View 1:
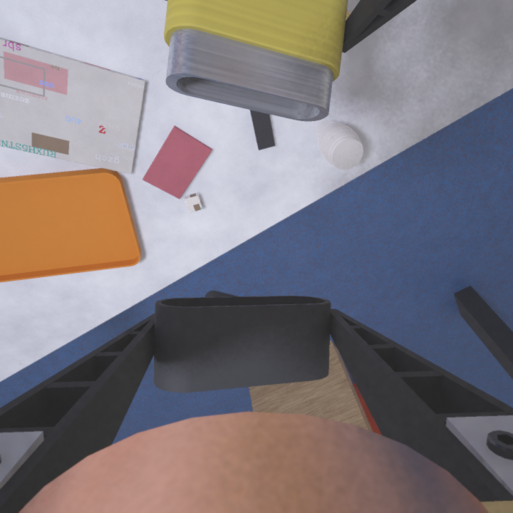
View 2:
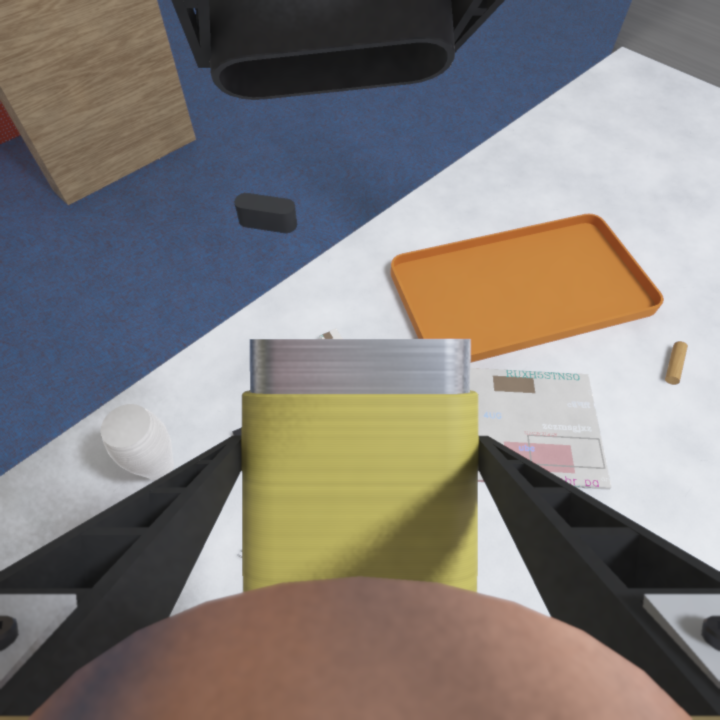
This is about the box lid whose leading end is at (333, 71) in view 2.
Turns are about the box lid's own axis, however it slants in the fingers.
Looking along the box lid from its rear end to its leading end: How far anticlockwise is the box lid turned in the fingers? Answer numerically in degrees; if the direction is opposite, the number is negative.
-17
